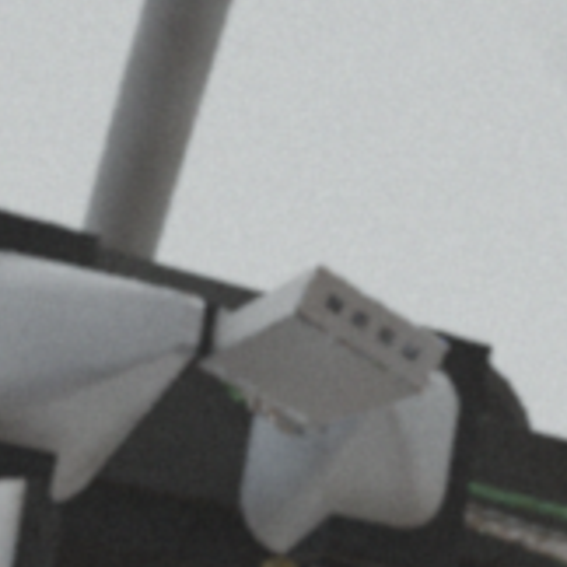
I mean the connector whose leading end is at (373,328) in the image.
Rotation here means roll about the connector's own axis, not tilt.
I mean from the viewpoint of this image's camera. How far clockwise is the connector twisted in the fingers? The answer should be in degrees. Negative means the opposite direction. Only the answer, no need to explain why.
16.2
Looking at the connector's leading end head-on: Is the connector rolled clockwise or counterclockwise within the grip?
clockwise
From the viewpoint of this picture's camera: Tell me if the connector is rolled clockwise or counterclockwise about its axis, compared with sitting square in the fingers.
clockwise
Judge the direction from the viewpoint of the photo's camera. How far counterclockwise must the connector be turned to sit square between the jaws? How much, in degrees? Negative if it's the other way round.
16.2
